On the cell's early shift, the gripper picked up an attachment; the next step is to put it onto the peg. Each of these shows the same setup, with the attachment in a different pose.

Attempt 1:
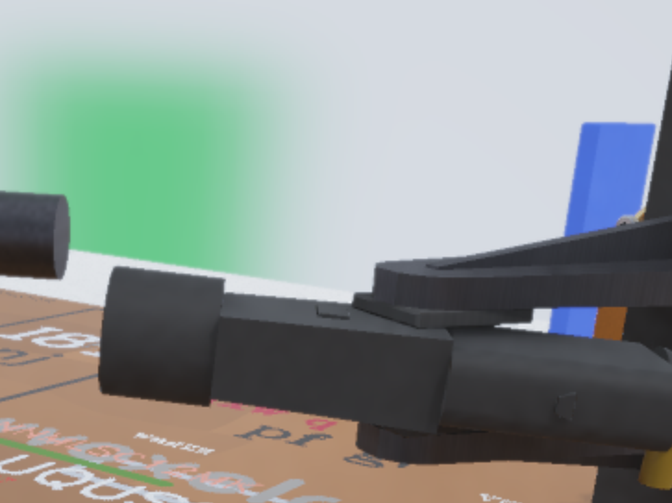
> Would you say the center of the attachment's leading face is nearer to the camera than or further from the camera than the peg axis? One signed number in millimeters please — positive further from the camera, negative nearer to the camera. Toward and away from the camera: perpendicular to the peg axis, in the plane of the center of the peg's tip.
6

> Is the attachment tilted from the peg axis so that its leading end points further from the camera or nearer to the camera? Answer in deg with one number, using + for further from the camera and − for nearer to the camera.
-3

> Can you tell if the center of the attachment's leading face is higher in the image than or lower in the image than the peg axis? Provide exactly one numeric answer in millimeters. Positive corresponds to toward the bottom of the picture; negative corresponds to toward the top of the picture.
13

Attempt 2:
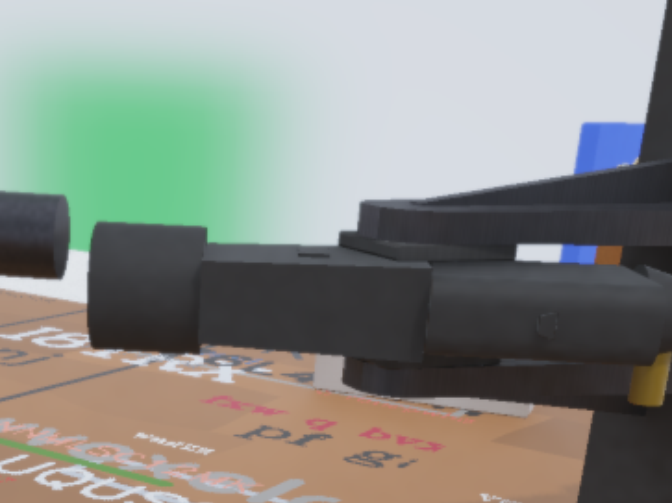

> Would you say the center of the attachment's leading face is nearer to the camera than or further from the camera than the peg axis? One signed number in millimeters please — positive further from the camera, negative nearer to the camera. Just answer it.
11

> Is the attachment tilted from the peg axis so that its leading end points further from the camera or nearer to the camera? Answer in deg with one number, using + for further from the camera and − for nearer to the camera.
-3

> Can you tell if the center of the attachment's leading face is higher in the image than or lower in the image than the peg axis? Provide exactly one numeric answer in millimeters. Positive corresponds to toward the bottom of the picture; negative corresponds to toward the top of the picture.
7

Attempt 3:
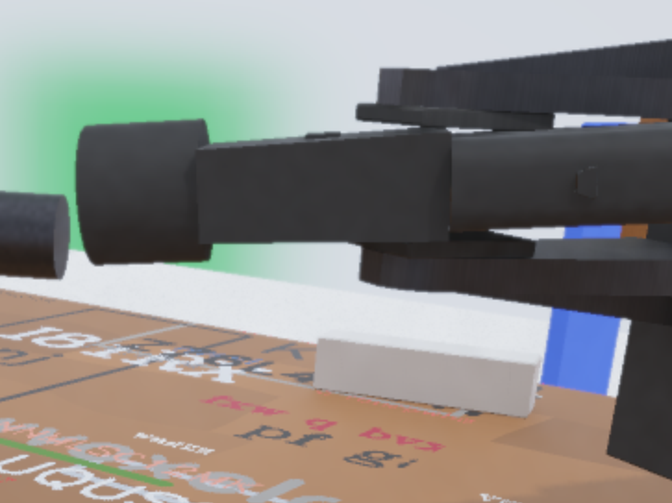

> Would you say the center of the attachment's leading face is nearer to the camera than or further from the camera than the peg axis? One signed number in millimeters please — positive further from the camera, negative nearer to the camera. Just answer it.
0

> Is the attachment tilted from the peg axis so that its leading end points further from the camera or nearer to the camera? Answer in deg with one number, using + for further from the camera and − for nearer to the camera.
2

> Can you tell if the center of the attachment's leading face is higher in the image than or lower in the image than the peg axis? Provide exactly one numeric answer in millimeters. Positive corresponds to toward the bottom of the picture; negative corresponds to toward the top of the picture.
-6

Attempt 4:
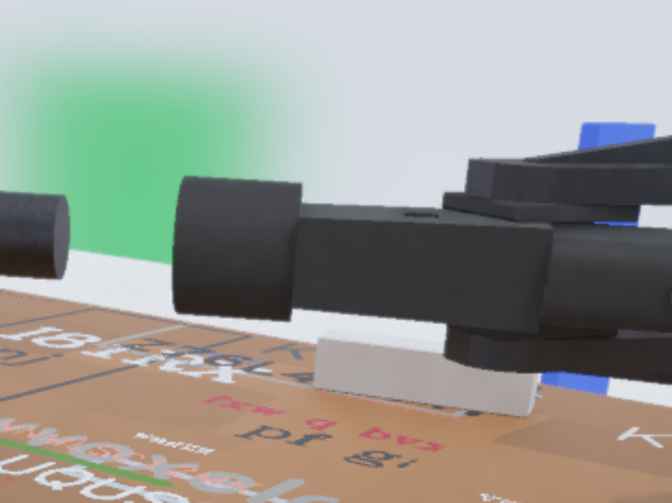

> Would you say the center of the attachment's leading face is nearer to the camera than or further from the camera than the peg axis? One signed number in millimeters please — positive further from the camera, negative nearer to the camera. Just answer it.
0

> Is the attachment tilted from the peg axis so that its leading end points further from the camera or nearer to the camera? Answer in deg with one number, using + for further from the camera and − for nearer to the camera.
0

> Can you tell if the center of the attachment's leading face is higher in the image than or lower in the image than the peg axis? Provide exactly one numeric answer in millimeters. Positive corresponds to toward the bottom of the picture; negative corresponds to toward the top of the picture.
0
